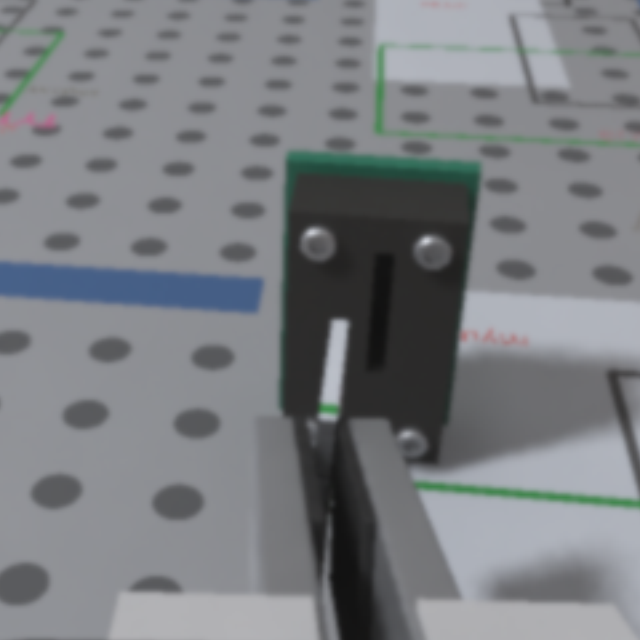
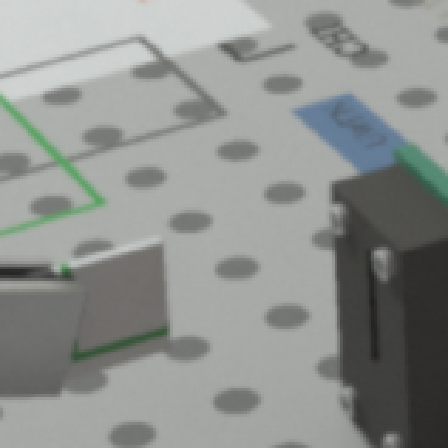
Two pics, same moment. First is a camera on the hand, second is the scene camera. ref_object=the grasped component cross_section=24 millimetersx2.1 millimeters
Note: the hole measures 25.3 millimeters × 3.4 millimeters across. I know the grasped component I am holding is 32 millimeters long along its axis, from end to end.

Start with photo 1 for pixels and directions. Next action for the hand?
Shift the grasped component 5.9 mm to the right and 13.0 mm away from the viewer. Then push it straight in.
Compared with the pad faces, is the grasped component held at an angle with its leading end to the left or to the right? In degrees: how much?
8 deg right
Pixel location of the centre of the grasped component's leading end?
[334, 389]
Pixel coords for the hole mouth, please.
[379, 314]
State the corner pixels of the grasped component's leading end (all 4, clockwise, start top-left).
[332, 318], [348, 320], [336, 455], [322, 453]
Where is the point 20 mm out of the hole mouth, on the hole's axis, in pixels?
[374, 381]
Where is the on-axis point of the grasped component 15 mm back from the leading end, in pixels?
[326, 458]
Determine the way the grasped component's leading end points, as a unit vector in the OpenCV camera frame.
[0.17, -0.53, 0.83]
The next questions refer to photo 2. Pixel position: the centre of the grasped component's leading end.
[165, 293]
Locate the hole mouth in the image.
[373, 308]
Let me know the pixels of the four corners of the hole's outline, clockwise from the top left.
[366, 247], [374, 255], [380, 367], [372, 359]
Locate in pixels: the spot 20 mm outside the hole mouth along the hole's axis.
[279, 336]
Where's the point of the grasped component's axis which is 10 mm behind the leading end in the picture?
[117, 307]
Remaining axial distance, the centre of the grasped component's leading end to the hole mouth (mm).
40.3 mm
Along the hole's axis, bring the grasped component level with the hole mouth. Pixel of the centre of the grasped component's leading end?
[357, 236]
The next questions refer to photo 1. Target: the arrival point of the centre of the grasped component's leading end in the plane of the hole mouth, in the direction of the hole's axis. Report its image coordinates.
[352, 249]
